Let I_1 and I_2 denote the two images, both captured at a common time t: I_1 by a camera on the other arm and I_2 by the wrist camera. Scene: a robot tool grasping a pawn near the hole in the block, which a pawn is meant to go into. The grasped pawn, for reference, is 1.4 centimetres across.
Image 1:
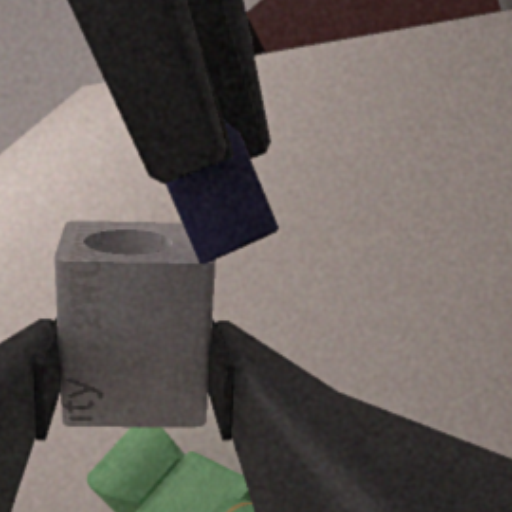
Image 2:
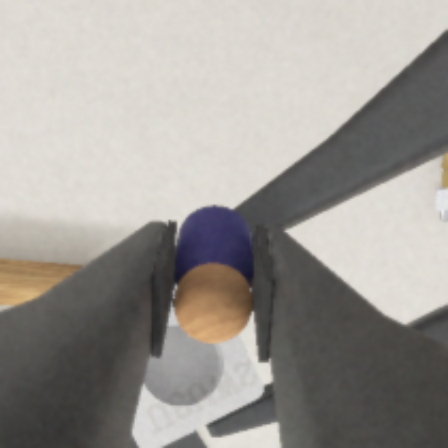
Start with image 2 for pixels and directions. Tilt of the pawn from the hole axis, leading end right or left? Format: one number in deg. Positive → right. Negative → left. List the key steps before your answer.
Leading end at [215, 239]
30 mm back along its center line: [213, 307]
If it were straight, that would be at [233, 204]
The difference has a component of 16.8 px left
At about 6.49 px/mm, that's 16.8 / 6.49 = 2.6 mm
Its rear end leans asin(2.6 / 30) = 5° that way, so its leading end points right
Final answer: 5
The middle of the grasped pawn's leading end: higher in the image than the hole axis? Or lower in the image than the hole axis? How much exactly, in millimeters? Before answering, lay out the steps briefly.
Leading end at [215, 239], hole at [181, 363]
Gap along the axis ≈ 3.7 mm
Pushed straight in, it lands at [213, 243]
Its miss has a component of 120.8 px up in the image
Scale that way ≈ 5.2 px/mm
Offset = 120.8 / 5.2 = 23.2 mm
Final answer: Higher, 23.2 mm
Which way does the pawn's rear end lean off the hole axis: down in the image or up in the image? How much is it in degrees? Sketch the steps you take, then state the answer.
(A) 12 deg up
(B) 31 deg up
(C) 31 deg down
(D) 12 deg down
Leading end at [215, 239]
30 mm back along its center line: [213, 307]
If it were straight, that would be at [233, 204]
The difference has a component of 98.5 px down in the image
At about 6.44 px/mm, that's 98.5 / 6.44 = 15.3 mm
Its rear end leans asin(15.3 / 30) = 31° that way, so its leading end points up in the image
Final answer: C
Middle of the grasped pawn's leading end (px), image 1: [240, 248]
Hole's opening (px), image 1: [128, 241]
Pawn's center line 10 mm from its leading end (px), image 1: [215, 190]
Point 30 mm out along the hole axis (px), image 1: [128, 61]
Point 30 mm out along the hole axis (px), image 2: [191, 358]
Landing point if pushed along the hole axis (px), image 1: [238, 270]
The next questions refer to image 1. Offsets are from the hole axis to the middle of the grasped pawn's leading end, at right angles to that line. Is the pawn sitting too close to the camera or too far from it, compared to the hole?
Too close
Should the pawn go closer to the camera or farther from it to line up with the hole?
Farther
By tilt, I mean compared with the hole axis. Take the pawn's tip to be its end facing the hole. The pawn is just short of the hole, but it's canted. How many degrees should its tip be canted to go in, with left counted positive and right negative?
+26°
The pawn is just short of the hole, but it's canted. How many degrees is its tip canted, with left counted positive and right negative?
-26°
